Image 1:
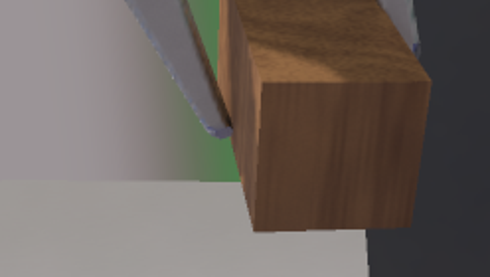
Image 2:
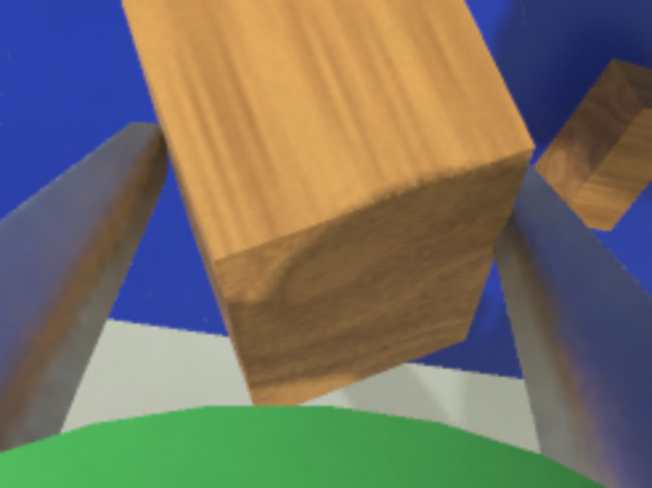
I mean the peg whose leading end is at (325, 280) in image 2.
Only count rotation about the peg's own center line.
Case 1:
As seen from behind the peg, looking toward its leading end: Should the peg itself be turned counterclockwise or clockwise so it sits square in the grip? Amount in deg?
Clockwise, 25°

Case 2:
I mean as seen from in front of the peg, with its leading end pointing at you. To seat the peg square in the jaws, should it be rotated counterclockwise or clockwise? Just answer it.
Counterclockwise

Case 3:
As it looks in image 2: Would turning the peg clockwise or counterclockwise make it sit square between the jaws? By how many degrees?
Clockwise, 25°
